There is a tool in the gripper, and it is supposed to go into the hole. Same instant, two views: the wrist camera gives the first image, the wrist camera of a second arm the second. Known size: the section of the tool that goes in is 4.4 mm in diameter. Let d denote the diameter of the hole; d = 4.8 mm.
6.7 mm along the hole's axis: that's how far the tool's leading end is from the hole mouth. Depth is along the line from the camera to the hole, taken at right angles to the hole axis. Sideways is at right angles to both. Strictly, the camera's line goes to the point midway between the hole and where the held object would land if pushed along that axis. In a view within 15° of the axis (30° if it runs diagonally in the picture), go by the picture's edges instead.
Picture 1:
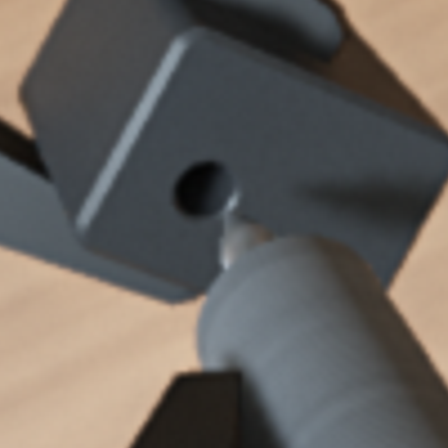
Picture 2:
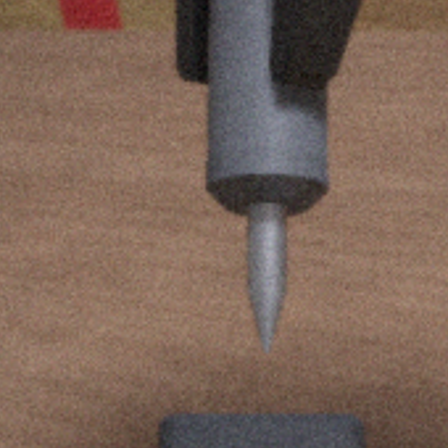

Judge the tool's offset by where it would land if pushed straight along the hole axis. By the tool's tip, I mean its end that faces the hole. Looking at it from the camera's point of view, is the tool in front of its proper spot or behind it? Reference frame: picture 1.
front
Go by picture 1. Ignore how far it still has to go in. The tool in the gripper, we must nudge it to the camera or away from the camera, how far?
Away from the camera, 1.0 mm.
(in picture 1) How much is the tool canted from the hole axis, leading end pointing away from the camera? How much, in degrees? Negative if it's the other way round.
-0.4
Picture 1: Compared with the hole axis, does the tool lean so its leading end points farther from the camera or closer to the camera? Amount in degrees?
closer, 0.4°
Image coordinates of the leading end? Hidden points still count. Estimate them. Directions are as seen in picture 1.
(228, 213)
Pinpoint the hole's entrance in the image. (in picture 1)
(206, 191)
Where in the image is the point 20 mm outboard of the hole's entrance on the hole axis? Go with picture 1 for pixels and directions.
(273, 308)
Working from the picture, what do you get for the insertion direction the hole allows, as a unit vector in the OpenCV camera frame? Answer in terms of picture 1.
[-0.34, -0.23, 0.91]
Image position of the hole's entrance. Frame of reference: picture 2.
(278, 419)
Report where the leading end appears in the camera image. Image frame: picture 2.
(266, 353)
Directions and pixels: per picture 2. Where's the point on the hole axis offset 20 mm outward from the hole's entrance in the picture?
(275, 229)
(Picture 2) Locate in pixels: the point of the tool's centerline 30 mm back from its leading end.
(267, 81)
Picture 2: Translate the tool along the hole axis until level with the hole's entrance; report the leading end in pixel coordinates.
(267, 419)
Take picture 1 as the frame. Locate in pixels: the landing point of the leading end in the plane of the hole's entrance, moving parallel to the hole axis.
(207, 177)
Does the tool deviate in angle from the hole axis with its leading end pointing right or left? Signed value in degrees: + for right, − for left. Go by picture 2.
-0.9
